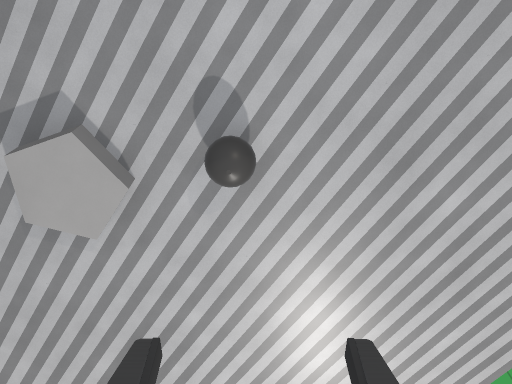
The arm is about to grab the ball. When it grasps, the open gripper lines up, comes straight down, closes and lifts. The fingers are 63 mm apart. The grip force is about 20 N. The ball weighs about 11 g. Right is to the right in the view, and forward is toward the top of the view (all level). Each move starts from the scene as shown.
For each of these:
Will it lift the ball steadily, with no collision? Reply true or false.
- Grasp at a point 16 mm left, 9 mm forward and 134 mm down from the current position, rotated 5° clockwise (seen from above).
true
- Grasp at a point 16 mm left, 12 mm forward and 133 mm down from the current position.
true
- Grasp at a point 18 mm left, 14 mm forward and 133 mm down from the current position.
true
